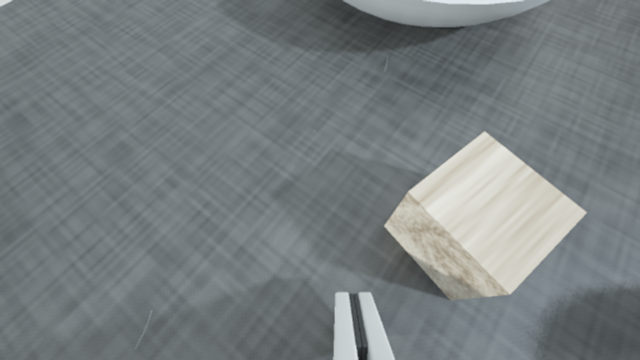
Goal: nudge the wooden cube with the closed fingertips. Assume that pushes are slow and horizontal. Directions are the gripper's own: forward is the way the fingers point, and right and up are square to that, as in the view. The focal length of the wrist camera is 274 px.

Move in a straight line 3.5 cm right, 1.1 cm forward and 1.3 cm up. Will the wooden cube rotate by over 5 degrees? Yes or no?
Yes
